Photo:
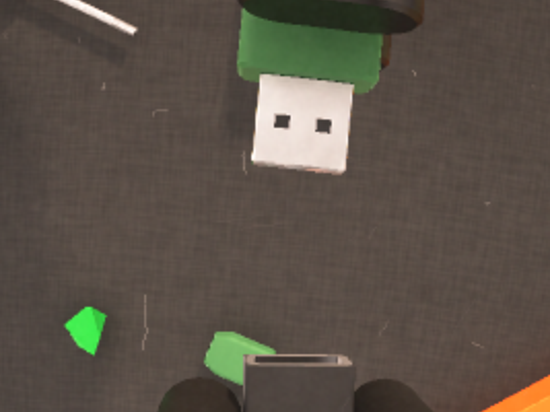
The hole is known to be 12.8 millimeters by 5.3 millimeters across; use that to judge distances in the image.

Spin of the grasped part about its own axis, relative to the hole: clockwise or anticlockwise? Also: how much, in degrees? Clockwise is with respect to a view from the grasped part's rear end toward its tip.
3 degrees clockwise
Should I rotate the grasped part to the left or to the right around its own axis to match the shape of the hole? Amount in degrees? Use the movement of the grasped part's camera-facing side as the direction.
3 degrees right
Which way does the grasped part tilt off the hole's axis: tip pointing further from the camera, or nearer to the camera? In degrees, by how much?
2 degrees nearer
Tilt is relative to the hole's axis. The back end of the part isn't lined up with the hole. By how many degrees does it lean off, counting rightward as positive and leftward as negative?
+5°
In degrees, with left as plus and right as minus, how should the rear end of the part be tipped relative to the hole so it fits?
+5°
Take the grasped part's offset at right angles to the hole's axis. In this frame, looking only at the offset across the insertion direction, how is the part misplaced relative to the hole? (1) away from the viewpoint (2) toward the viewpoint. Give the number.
2
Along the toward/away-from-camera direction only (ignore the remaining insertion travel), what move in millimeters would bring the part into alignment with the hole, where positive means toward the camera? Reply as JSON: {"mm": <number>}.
{"mm": -6.7}
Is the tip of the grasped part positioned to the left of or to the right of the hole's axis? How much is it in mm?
0.5 mm left
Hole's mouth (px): [298, 359]
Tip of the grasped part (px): [297, 168]
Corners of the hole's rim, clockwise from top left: [253, 356], [339, 356], [344, 364], [254, 363]
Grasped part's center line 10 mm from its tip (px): [305, 94]
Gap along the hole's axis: 27.1 mm
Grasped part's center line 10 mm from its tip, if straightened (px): [298, 93]
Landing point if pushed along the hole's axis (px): [294, 369]
